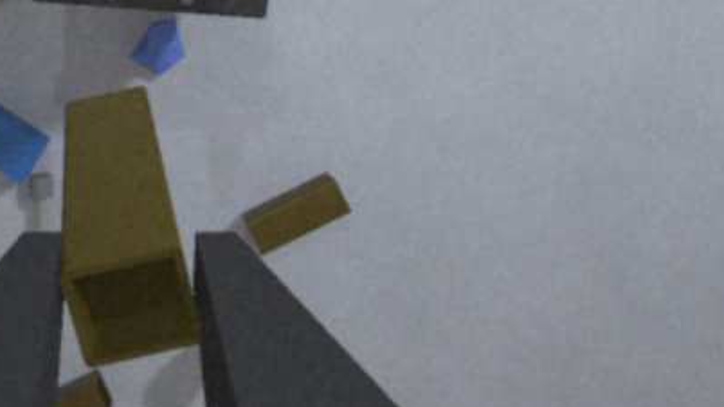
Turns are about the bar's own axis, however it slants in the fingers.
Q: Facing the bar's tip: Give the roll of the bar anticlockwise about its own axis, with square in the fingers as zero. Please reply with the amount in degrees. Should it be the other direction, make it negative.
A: -12
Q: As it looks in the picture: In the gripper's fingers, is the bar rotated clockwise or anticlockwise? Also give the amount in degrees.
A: anticlockwise, 12°
